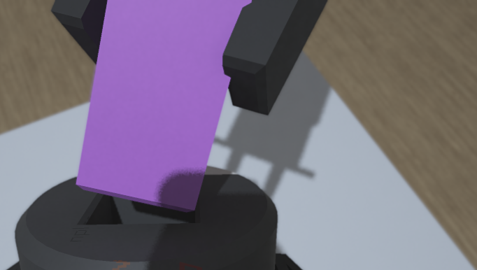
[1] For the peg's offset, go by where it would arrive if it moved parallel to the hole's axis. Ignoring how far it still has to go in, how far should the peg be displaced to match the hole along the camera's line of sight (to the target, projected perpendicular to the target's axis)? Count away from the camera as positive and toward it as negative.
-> +5.4 mm
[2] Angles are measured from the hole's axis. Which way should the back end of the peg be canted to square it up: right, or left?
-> It should be canted left.
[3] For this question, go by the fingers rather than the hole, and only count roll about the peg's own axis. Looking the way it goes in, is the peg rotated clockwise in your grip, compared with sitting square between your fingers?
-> No
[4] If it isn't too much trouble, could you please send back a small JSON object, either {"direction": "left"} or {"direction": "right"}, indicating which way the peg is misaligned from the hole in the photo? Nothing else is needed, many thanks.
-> {"direction": "left"}
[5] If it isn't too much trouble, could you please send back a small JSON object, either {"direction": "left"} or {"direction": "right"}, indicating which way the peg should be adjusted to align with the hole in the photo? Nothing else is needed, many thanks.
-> {"direction": "right"}
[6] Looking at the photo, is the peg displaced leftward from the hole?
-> Yes
